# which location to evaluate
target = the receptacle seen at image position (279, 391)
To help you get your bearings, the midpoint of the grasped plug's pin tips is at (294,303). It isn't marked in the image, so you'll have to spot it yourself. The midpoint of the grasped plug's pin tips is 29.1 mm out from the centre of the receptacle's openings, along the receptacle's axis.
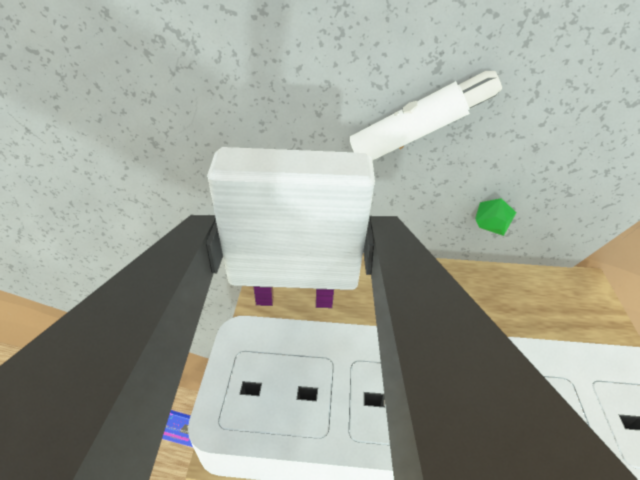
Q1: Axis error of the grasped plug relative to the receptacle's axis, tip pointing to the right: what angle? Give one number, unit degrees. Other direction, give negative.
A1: -1

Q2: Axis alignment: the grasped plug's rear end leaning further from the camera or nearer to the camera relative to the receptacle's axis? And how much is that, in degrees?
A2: 3° nearer

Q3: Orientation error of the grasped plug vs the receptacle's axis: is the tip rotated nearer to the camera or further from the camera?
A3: Further

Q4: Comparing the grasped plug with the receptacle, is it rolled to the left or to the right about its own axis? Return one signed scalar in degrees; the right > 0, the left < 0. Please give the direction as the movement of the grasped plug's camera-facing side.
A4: 4

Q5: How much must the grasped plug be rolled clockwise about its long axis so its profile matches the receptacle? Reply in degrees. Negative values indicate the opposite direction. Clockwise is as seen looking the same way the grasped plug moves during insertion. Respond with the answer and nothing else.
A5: 4

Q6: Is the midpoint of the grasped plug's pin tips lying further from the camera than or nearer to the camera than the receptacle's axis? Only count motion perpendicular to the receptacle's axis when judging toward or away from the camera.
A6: Further

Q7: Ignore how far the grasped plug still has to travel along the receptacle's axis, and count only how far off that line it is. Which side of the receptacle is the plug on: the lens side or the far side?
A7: the far side
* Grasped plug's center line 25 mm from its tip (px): (293,258)
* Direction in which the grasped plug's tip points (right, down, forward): [-0.04, 0.69, 0.72]
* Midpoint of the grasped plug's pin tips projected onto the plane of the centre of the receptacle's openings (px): (296,346)
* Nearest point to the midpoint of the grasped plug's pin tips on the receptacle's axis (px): (274,349)
